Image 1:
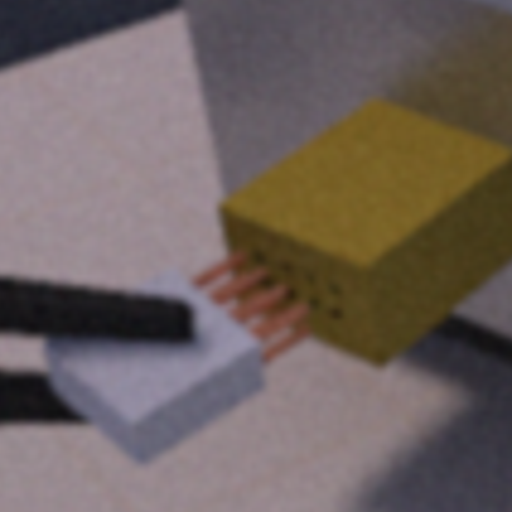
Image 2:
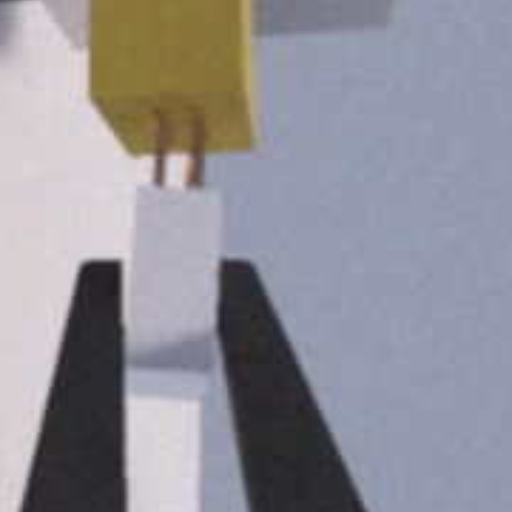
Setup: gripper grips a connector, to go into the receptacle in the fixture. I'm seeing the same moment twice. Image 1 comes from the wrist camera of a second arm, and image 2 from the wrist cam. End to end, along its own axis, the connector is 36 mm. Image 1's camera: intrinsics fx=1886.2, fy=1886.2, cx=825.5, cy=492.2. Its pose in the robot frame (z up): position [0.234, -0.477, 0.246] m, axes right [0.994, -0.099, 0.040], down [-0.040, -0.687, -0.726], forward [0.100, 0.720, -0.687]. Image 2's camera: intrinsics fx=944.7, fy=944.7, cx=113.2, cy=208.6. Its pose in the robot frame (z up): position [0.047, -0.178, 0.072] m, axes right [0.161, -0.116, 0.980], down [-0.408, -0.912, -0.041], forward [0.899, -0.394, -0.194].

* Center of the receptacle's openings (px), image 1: (299, 287)
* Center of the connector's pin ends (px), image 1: (276, 292)
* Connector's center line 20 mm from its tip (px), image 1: (175, 354)
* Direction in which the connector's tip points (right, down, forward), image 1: [0.64, -0.55, 0.54]
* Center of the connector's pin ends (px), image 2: (178, 142)
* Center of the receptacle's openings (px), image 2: (180, 127)
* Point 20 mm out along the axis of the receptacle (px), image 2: (182, 260)
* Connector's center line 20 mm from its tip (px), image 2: (170, 273)
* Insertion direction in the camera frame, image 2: [0.00, -0.98, 0.21]
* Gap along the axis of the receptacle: 3 mm
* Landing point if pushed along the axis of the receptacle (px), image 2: (178, 123)
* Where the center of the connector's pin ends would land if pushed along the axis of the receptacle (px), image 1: (288, 283)
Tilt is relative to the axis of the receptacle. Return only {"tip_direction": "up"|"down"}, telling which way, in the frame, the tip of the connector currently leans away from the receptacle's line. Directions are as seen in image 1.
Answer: {"tip_direction": "down"}
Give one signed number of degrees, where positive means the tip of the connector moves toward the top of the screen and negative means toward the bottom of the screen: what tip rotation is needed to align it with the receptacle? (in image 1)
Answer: 5
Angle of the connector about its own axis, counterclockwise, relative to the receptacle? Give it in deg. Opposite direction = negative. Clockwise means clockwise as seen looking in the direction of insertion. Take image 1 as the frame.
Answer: -11
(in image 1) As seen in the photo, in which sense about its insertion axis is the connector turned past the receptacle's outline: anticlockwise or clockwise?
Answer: clockwise
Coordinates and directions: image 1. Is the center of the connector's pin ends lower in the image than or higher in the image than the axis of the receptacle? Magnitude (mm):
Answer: 2 mm higher
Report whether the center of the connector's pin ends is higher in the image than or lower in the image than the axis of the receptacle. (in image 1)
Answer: Higher
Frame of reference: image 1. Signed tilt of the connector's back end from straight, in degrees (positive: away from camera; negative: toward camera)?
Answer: +9°
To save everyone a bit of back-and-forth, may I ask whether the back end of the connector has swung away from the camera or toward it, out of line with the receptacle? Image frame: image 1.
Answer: Away
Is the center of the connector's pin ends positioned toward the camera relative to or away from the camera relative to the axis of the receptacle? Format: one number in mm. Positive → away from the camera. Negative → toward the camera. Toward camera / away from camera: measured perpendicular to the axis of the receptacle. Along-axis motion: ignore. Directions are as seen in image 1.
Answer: 2
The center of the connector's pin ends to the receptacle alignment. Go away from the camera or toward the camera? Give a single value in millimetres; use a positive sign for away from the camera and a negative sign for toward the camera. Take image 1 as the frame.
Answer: -2
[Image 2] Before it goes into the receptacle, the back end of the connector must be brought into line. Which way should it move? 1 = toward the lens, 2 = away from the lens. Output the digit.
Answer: 2
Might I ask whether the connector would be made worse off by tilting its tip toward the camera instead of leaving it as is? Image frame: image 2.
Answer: No
